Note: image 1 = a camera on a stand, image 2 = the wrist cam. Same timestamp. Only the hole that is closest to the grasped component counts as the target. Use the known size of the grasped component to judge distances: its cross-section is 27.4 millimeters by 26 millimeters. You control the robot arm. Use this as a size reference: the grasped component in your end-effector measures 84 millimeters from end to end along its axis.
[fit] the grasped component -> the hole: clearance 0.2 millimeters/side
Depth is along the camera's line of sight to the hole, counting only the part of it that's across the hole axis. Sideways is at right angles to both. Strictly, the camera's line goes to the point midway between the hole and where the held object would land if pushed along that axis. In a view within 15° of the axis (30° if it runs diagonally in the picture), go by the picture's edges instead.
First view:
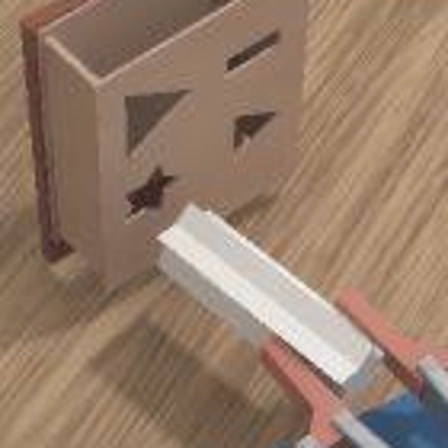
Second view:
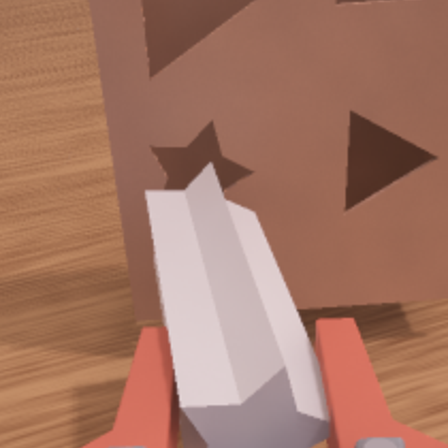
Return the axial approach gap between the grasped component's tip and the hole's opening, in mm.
17.8 mm

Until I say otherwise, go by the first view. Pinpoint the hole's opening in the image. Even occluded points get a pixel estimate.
(150, 194)

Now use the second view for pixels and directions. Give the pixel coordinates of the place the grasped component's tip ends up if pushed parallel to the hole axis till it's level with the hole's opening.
(195, 191)

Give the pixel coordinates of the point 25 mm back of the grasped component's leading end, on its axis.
(209, 266)

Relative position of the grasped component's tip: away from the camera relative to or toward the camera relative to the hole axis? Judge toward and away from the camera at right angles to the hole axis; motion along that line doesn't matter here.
Away

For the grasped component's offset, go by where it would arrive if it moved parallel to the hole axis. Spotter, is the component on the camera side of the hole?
No

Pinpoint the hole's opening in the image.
(198, 176)

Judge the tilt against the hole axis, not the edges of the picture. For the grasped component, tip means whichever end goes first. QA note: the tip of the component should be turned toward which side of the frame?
Right

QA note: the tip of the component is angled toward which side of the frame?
Left

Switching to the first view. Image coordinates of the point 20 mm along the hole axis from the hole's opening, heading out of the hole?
(186, 228)

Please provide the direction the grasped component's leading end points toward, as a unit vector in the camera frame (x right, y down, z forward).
[-0.69, -0.56, 0.46]

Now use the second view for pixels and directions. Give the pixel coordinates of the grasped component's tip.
(196, 219)

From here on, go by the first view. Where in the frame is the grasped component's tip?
(180, 232)

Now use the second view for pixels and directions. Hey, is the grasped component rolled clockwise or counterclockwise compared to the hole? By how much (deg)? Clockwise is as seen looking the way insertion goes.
0°

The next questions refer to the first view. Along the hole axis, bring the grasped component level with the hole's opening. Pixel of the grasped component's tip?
(148, 202)

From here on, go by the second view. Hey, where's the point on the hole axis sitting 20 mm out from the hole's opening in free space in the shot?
(199, 207)

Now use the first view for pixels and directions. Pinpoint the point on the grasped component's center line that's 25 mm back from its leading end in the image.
(232, 274)

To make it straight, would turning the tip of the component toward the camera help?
No

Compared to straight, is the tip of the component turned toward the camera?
Yes
